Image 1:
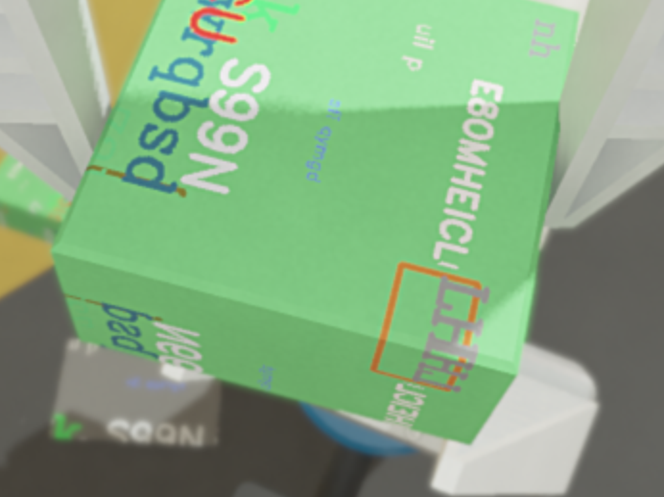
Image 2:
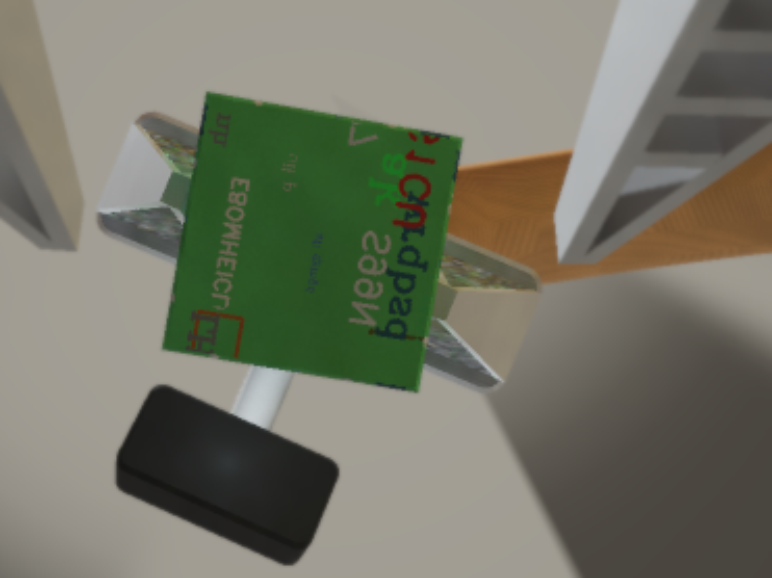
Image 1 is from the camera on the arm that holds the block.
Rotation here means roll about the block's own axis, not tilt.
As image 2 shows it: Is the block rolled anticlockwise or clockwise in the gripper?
anticlockwise

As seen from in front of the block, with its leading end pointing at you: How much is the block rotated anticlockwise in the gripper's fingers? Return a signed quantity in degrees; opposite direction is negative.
+12.9
